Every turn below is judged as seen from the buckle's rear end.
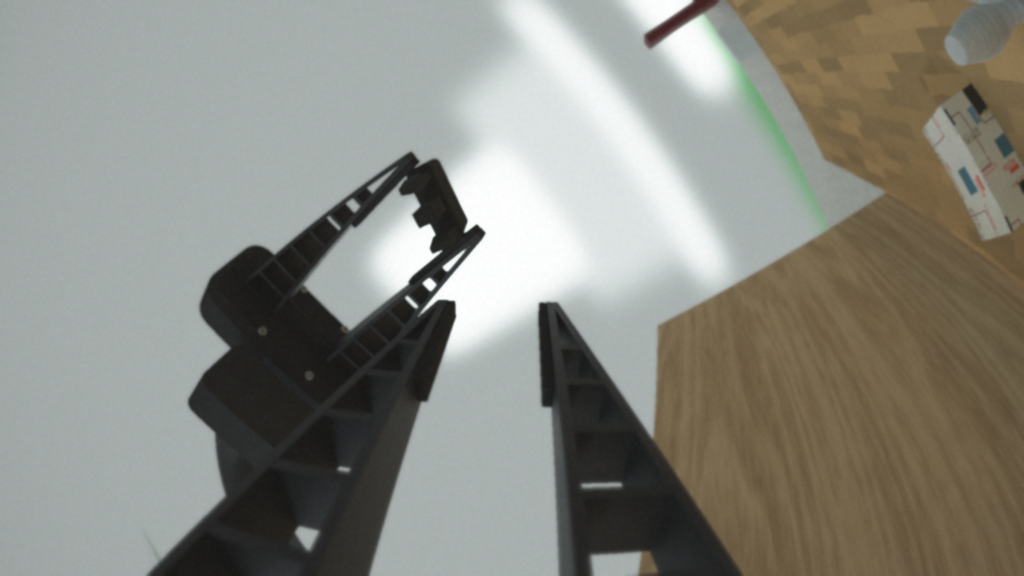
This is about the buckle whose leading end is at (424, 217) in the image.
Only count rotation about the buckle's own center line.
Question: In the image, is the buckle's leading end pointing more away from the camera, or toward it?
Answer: toward

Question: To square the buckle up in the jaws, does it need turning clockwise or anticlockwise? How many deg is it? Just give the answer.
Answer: clockwise, 17°

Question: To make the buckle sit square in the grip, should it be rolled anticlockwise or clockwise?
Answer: clockwise
